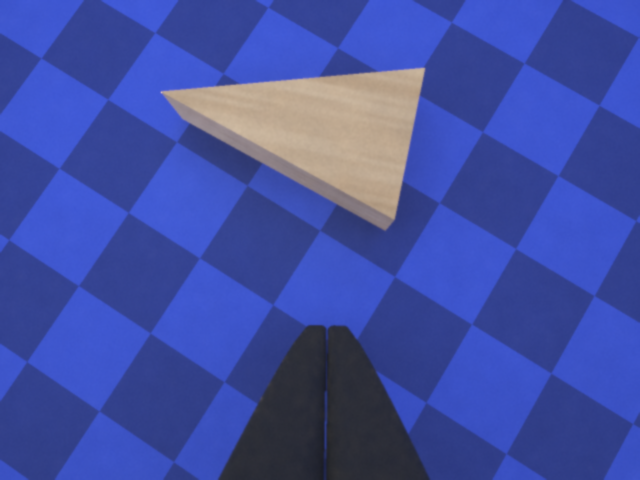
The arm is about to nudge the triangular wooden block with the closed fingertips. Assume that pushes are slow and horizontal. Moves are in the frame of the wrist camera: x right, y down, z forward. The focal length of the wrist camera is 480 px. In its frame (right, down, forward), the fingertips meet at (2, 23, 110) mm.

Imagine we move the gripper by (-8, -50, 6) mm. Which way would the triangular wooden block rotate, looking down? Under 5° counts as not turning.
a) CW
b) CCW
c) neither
a

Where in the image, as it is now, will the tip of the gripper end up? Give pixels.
(292, 125)

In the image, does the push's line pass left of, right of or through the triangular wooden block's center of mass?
Left of it

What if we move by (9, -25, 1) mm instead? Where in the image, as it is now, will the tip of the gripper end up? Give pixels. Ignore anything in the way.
(364, 228)
